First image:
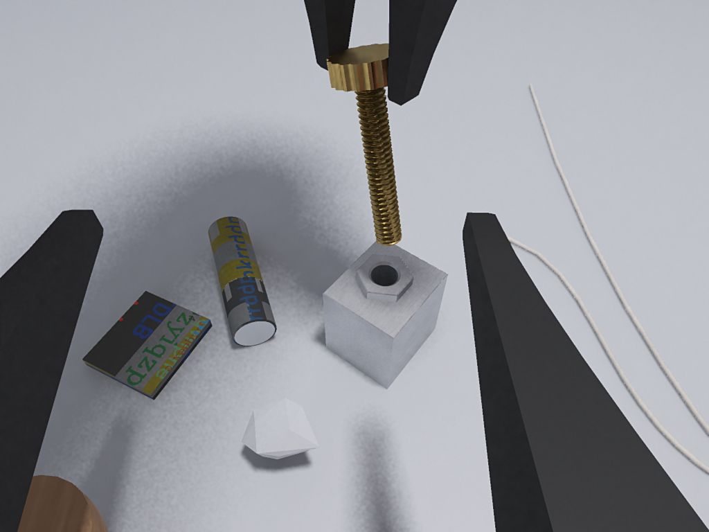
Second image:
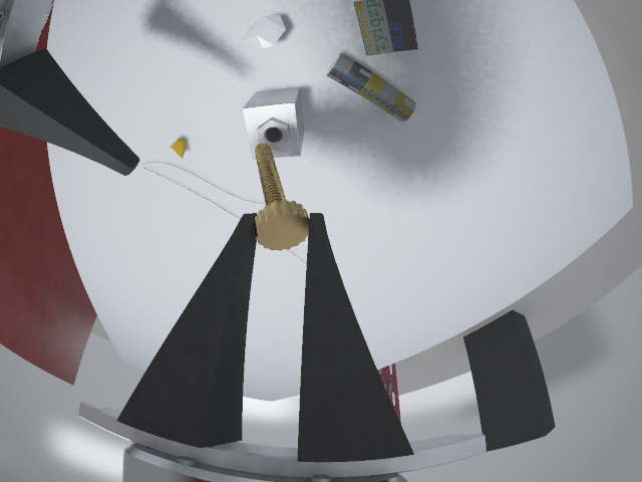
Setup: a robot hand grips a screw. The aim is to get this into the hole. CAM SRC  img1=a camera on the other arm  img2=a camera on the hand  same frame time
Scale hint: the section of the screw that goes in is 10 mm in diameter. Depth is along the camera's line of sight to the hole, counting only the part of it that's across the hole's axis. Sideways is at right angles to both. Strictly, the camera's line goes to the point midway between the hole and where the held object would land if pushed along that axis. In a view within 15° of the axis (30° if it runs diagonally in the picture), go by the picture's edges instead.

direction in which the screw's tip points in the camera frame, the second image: [-0.29, -0.77, 0.57]
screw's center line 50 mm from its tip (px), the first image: [372, 107]

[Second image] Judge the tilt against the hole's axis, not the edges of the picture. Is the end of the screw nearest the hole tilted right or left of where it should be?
left

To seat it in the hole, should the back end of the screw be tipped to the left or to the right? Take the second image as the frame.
left

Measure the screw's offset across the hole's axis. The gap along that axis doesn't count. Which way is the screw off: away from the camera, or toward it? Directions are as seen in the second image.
toward

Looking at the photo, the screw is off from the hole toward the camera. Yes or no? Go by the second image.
Yes
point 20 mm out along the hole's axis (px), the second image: [268, 149]

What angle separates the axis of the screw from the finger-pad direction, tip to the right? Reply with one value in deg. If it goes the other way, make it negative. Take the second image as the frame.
-17.1
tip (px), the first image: [389, 239]
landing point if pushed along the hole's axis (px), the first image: [385, 280]
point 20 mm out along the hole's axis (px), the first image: [387, 241]
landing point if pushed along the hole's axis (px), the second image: [269, 132]
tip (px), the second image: [262, 149]
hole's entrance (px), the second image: [273, 135]
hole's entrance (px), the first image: [384, 273]
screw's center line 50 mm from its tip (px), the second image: [277, 206]
